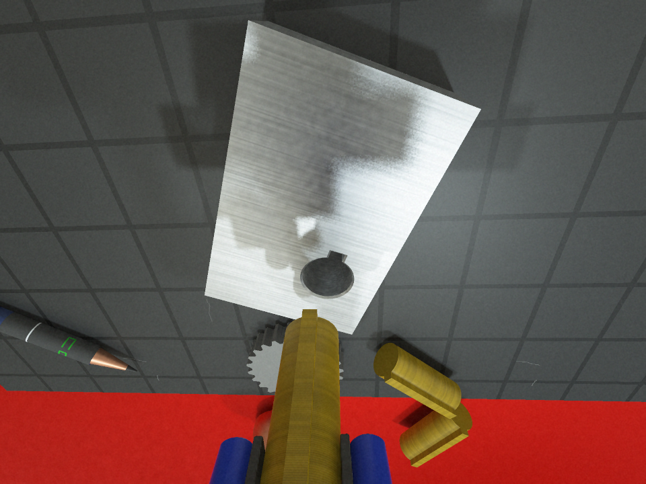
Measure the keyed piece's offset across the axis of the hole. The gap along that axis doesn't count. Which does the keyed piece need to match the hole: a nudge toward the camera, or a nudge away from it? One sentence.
It needs a nudge toward the camera.
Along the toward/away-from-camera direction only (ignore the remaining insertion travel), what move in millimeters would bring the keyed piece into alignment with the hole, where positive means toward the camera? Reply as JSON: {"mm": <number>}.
{"mm": 9.3}
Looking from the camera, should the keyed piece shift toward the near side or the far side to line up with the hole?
Near side
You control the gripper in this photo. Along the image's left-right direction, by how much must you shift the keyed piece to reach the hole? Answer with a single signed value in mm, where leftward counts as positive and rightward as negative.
-3.4 mm
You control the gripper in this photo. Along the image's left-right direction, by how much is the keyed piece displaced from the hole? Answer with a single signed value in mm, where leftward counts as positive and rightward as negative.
+3.4 mm
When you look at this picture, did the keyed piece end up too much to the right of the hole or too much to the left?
left
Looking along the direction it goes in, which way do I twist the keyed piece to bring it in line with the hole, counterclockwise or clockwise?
Twist it 20° clockwise.
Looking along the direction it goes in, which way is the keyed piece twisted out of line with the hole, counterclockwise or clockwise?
It's twisted 20° counterclockwise out of line.
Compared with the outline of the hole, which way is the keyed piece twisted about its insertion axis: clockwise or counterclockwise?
It's twisted counterclockwise.
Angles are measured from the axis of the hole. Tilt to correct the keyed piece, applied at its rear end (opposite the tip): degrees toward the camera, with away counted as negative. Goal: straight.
-3°
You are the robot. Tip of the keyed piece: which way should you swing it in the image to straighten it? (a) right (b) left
a
